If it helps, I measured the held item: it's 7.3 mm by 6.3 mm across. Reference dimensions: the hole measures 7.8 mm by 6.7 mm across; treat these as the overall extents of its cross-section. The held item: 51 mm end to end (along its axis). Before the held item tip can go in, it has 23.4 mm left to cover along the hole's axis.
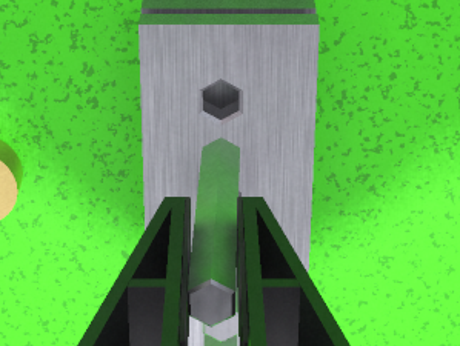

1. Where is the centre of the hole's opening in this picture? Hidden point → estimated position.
(220, 102)

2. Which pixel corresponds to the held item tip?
(221, 156)

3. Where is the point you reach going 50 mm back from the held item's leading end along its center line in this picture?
(211, 299)

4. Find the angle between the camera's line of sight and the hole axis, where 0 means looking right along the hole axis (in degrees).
23°

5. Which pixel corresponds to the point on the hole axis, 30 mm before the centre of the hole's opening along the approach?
(221, 174)

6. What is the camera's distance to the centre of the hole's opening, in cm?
23.2 cm

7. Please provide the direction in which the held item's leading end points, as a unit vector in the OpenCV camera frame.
[0.03, -0.45, 0.89]

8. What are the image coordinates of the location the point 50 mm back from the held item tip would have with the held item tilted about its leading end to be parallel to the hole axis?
(223, 318)

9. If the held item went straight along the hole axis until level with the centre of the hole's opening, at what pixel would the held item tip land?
(220, 101)

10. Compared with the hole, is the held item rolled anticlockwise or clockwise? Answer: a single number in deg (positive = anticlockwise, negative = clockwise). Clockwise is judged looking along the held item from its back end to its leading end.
0

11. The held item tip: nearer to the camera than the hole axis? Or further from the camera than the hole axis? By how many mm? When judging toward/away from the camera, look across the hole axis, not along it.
nearer, 0.2 mm

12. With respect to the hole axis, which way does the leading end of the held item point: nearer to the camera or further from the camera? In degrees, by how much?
further, 3°

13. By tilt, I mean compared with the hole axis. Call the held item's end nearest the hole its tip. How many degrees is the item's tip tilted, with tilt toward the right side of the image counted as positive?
2°

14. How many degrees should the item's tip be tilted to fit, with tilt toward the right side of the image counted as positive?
-2°
